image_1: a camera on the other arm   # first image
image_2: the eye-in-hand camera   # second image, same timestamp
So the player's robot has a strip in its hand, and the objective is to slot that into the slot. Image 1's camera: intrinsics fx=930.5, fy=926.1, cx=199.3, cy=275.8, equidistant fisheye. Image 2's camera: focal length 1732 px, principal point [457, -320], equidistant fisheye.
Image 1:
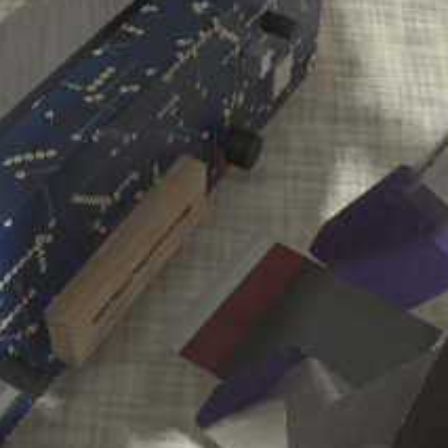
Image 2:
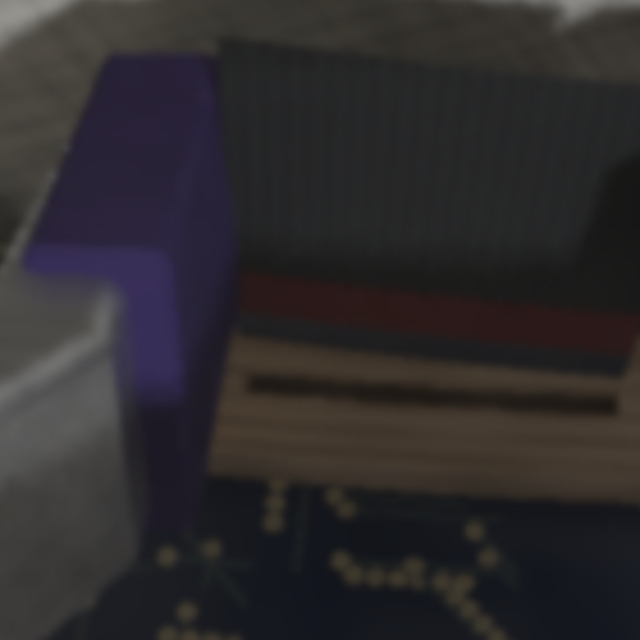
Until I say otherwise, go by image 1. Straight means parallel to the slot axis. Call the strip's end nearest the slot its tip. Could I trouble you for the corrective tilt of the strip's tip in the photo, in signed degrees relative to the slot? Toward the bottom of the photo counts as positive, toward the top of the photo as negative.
+4°

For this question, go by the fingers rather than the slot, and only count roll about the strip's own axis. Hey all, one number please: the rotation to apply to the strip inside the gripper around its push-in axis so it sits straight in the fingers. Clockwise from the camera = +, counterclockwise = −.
-5°

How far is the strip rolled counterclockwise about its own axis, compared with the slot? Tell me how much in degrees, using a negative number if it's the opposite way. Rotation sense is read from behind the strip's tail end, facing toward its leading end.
-1

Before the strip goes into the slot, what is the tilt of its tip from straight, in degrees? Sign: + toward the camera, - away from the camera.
-3°

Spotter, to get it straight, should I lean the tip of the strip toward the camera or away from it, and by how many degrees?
Toward the camera, 3°

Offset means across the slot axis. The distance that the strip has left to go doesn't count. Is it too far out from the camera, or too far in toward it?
Too far in toward the camera, 3 mm.

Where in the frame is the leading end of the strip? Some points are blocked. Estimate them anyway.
[209, 283]

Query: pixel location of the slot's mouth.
[143, 262]

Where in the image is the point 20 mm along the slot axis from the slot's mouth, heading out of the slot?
[245, 312]

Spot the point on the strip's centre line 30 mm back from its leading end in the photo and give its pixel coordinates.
[368, 372]

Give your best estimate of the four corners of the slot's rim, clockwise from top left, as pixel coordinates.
[189, 204], [189, 211], [94, 326], [93, 320]

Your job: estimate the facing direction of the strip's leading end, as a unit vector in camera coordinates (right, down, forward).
[-0.82, -0.46, 0.35]

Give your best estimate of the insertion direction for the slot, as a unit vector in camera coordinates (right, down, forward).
[-0.86, -0.41, 0.31]

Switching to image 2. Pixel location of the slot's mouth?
[432, 395]

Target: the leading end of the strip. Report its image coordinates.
[429, 358]

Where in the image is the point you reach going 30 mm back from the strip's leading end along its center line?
[458, 130]

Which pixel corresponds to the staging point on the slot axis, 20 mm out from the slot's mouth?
[427, 272]

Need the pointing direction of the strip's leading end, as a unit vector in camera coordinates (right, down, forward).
[-0.07, 0.76, 0.65]

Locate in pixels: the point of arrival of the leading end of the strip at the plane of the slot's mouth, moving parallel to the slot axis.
[432, 433]

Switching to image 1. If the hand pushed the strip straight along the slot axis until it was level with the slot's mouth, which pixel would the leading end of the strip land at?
[142, 251]

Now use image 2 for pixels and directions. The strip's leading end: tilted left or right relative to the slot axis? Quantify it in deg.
left, 4°

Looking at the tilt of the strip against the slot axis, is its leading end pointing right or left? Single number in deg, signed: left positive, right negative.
4
